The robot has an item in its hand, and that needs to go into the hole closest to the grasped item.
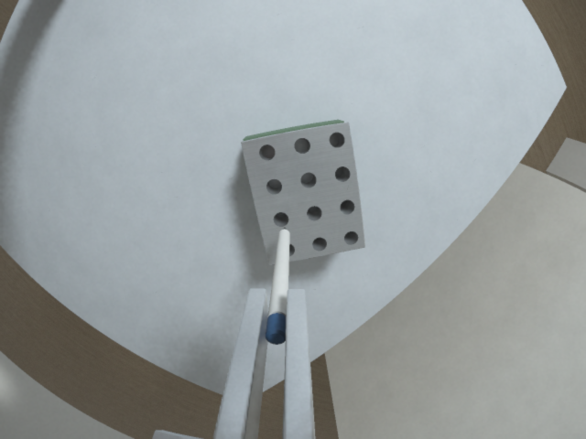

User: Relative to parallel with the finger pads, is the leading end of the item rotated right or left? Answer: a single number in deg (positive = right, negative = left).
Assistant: 0
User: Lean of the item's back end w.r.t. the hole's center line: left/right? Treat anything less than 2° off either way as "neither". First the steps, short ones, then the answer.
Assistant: Leading end at x=284, y=227
50 mm back along its center line: x=282, y=258
If it were straight, that would be at x=284, y=256
The difference has a component of 1.8 px left
At about 1.81 px/mm, that's 1.8 / 1.81 = 1.0 mm
Its back end leans asin(1.0 / 50) = 1° that way, so its leading end points right
Answer: neither
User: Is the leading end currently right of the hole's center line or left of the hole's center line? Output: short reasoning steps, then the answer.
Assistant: Leading end at x=284, y=227, hole at x=281, y=219
Gap along the axis ≈ 20.0 mm
Pushed straight in, it lands at x=285, y=219
Its miss has a component of 4.0 px right
Scale that way ≈ 1.25 px/mm
Offset = 4.0 / 1.25 = 3.2 mm
Answer: Right
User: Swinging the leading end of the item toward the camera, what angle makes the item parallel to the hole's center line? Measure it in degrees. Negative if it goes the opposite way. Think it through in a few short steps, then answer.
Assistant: Leading end at x=284, y=227
50 mm back along its center line: x=282, y=258
If it were straight, that would be at x=284, y=256
The difference has a component of 2.1 px away from the camera
At about 1.63 px/mm, that's 2.1 / 1.63 = 1.3 mm
Its back end leans asin(1.3 / 50) = 1° that way, so its leading end points toward the camera
Answer: -1
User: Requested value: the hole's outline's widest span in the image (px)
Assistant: 15 px
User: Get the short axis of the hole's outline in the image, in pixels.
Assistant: 14 px
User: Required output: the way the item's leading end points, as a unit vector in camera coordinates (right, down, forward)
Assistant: [0.00, -0.31, 0.95]
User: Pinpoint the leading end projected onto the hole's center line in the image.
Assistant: x=280, y=227
